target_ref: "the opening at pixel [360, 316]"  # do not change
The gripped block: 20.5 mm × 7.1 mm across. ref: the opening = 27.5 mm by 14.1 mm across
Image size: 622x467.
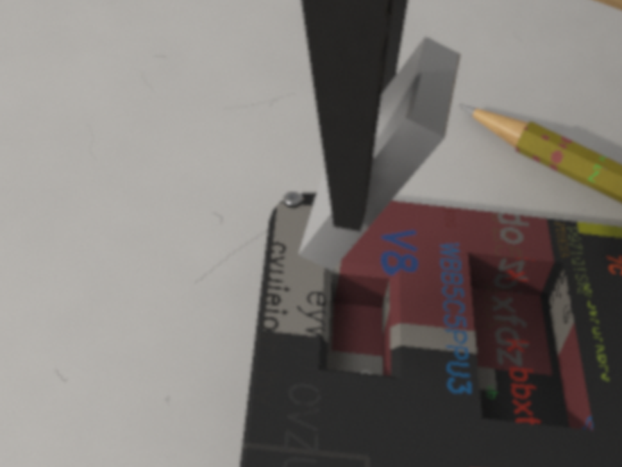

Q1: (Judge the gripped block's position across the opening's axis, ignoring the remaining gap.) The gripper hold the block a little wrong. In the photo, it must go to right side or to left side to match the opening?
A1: Right side
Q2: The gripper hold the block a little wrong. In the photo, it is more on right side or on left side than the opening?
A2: Left side
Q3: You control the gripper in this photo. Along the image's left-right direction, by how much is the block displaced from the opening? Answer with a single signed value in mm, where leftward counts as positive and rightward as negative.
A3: +11 mm
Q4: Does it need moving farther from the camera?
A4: Yes.
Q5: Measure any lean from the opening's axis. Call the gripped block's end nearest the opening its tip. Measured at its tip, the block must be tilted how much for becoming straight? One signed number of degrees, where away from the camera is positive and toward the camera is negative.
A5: -5°
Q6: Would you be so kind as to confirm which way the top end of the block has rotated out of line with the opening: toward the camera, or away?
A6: Toward
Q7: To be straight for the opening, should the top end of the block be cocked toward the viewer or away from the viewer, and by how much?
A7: Away from the viewer, 5°
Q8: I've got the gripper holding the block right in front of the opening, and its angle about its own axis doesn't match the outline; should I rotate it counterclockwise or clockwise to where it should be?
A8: Rotate it 9° counterclockwise.
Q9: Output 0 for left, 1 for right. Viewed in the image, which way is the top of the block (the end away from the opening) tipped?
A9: 1
